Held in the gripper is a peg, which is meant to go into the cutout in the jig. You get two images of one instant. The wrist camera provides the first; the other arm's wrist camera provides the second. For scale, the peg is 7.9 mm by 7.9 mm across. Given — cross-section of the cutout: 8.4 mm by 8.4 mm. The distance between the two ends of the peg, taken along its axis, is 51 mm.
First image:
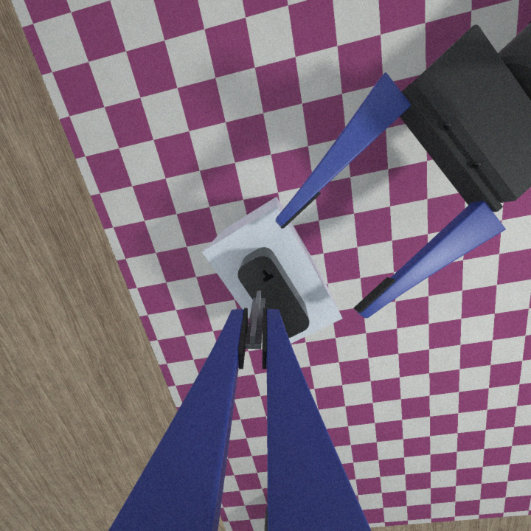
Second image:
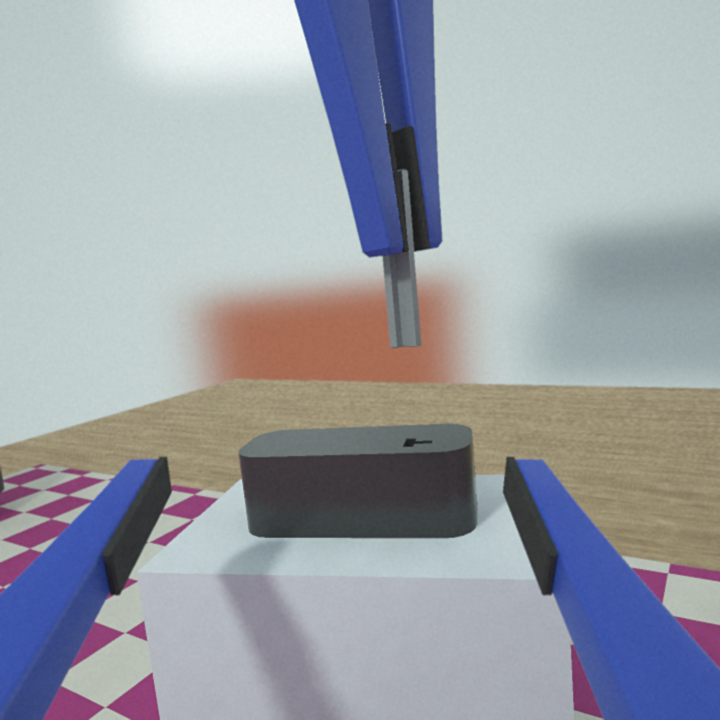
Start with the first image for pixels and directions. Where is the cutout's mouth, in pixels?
(266, 275)
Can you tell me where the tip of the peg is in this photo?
(259, 295)
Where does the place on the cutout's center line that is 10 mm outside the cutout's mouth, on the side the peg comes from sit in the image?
(265, 280)
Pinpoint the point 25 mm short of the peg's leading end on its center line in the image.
(256, 314)
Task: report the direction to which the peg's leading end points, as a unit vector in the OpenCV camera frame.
[0.04, -0.32, 0.95]
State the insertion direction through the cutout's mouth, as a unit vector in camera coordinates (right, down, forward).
[0.04, -0.32, 0.95]
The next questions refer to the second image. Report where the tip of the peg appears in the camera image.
(408, 346)
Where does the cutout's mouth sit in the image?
(418, 442)
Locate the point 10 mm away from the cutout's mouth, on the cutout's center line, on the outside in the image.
(415, 410)
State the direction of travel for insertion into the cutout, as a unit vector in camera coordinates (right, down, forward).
[0.10, 0.98, 0.15]
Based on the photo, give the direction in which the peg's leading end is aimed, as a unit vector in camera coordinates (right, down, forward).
[0.10, 0.98, 0.15]
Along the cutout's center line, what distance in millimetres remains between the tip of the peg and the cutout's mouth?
28.6 mm
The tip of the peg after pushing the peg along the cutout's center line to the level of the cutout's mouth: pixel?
(416, 437)
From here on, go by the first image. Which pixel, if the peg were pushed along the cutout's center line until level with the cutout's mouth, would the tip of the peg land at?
(261, 279)
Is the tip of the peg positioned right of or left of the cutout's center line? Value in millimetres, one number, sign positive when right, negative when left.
-3.4
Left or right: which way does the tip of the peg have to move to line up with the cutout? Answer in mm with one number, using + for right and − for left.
3.4
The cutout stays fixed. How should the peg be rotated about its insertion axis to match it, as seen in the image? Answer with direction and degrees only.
counterclockwise 31 degrees
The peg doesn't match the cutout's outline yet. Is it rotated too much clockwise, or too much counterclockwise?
It's rotated too much clockwise.
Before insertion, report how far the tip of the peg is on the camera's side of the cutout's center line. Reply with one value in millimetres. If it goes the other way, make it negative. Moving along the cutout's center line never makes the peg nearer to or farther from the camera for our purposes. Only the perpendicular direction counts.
-4.1
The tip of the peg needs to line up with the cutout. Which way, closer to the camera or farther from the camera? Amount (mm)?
4.1 mm closer
